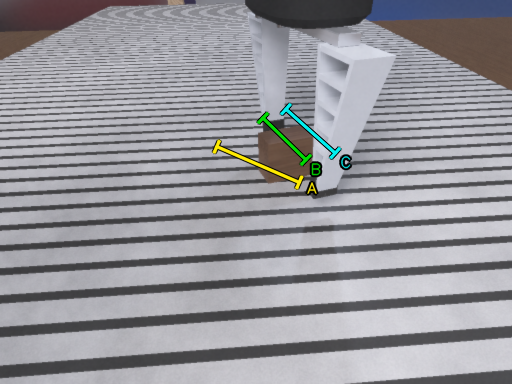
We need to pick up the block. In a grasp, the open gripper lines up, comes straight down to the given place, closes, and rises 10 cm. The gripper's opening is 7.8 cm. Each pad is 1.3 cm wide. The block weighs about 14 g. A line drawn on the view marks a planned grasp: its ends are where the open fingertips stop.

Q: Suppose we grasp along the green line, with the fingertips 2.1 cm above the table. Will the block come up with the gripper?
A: Yes

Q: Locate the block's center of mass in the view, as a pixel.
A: (286, 153)
